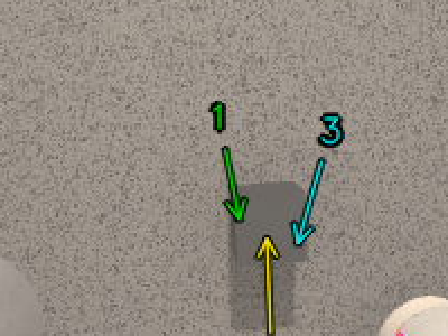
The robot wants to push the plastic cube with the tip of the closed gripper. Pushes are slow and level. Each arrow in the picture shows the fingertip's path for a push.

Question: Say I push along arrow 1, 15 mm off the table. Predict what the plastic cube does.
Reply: It slides, and turns counterclockwise by about 20° (seen from above).
